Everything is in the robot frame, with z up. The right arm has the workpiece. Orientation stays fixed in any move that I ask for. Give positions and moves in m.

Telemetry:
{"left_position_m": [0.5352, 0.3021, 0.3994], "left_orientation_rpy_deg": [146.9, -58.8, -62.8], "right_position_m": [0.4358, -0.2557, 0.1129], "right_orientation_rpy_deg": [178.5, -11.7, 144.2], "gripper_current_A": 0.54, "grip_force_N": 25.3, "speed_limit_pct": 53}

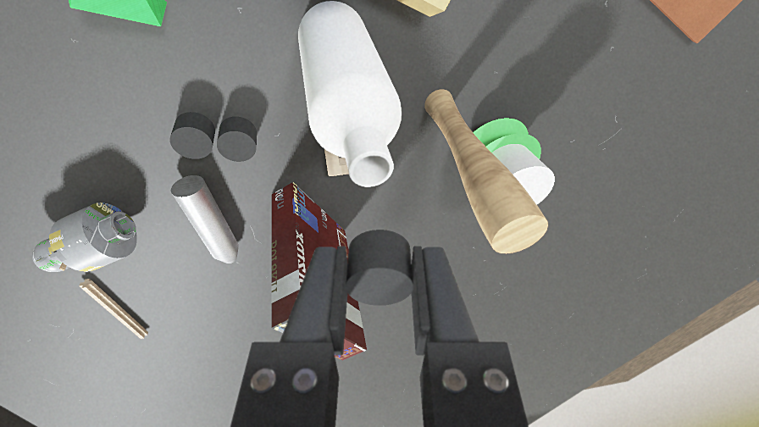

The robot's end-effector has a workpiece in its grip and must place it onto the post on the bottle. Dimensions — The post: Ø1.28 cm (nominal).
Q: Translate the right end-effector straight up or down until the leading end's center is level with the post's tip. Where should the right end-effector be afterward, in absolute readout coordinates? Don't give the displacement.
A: [0.4358, -0.2557, 0.1005]

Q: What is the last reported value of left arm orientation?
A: [146.9, -58.8, -62.8]
